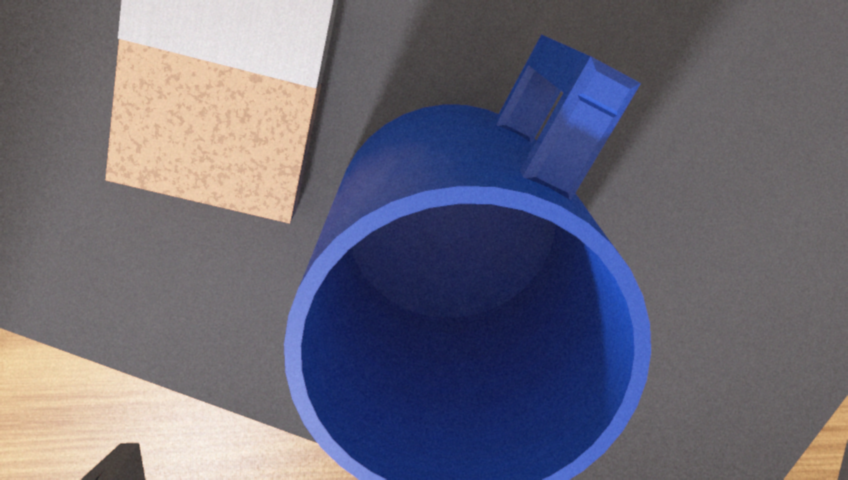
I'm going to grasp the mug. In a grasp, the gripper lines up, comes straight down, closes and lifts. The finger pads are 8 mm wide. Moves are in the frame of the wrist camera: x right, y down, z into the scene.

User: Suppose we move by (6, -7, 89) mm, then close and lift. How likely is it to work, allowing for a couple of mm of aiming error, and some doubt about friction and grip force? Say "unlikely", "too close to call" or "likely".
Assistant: likely

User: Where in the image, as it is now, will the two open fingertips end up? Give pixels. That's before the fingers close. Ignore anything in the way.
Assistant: (295, 333) and (666, 331)

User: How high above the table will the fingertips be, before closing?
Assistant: 59 mm
